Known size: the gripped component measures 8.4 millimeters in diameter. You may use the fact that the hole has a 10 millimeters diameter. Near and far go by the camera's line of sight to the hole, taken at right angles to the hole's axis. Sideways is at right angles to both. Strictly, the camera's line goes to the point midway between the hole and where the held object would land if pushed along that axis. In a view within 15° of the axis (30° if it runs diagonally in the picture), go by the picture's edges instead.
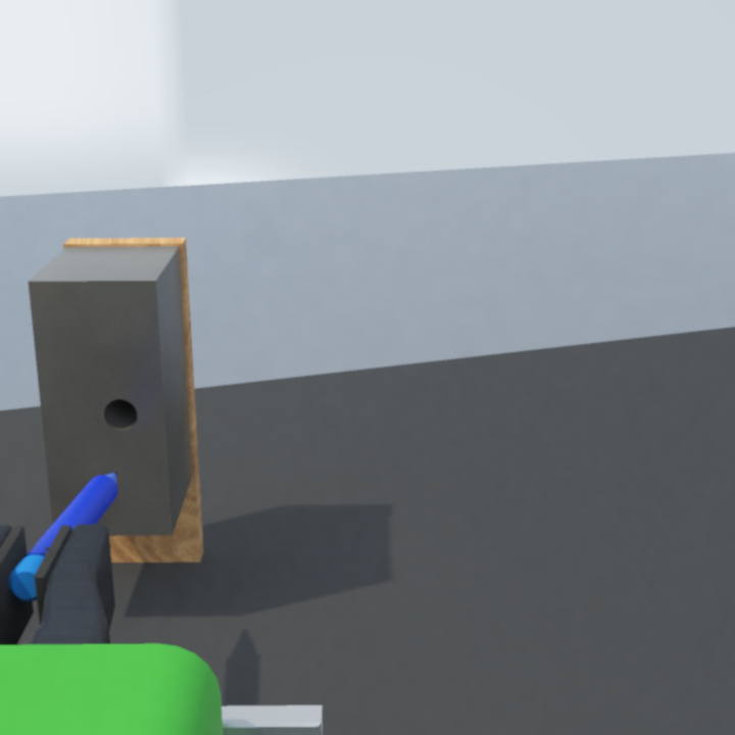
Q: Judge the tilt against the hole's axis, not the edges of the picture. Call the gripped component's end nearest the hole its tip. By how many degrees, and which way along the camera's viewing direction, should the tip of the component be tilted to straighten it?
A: 6° toward the camera
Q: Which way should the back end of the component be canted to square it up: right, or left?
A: It should be canted right.
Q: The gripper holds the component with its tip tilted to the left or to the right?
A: The tip is tilted to the right.
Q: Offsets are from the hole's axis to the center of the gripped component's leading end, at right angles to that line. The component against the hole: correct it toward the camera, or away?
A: toward the camera
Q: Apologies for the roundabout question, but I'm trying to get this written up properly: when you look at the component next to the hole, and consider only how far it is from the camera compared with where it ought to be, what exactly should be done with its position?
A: Move it closer to the camera
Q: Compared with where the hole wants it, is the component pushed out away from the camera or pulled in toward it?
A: Pushed out
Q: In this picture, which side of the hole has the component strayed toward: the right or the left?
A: It has strayed toward the right.
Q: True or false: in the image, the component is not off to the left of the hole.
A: True
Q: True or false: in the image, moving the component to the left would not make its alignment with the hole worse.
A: True
